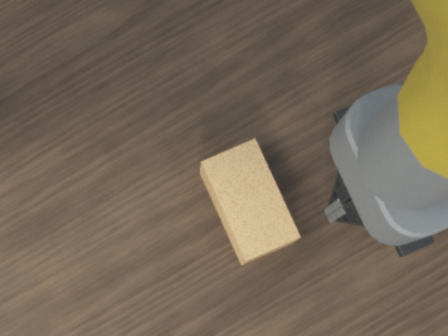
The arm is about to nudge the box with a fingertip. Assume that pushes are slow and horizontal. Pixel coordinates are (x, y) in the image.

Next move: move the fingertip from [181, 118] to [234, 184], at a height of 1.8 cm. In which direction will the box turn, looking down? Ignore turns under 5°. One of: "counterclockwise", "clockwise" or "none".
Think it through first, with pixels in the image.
In the image, it goes mostly down.
The center of mass is at [248, 203].
The push's line passes through the center of mass.
Pushing down, through the center of mass, slides it with almost no turn.
Answer: none
